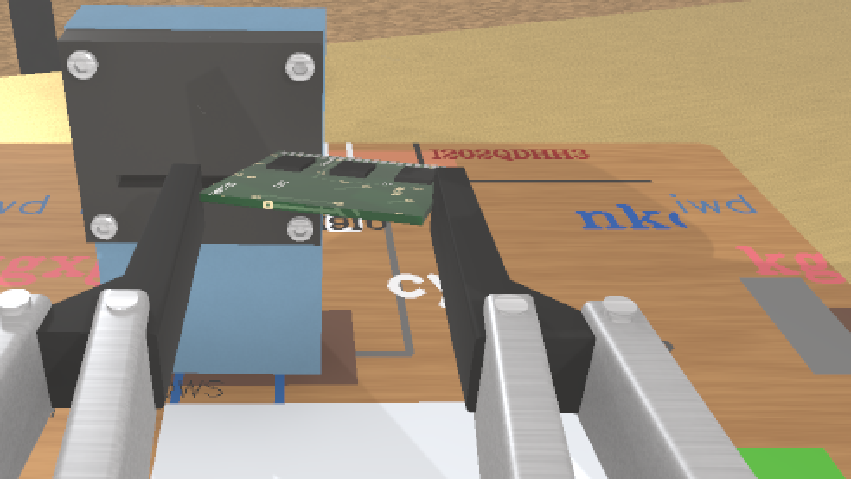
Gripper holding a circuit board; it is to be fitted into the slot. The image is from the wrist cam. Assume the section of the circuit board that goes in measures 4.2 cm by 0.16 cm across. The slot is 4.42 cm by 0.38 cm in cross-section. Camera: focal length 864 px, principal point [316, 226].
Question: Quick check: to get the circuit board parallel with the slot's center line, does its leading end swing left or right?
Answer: left

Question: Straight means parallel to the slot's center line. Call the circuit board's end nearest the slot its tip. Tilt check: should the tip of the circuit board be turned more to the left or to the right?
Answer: left

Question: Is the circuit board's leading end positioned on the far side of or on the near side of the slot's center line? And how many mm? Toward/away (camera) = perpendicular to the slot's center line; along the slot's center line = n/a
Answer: 16 mm to the near side

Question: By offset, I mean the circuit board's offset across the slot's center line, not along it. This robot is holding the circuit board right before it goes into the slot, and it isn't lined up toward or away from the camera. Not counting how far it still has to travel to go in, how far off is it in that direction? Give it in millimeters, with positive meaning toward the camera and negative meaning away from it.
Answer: +16 mm

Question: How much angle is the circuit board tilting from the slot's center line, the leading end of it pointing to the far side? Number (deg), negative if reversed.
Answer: +15

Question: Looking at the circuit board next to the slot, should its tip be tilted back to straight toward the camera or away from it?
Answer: Its tip should be tilted back toward the camera.

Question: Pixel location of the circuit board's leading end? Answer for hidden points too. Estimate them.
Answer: [364, 162]

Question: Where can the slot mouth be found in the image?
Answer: [202, 181]

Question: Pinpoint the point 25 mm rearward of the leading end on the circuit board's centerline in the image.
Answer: [340, 181]

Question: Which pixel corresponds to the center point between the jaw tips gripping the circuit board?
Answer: [317, 198]

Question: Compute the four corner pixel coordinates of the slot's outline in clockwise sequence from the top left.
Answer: [115, 174], [288, 176], [288, 189], [117, 187]

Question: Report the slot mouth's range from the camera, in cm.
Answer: 22.4 cm

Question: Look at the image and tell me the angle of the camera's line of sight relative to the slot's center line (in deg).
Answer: 29

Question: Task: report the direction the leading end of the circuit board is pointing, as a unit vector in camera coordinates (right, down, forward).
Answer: [0.25, -0.23, 0.94]

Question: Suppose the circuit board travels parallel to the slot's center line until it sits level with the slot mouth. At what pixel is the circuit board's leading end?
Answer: [361, 138]

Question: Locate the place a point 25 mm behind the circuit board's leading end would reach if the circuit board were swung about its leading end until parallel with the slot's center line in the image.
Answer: [369, 214]
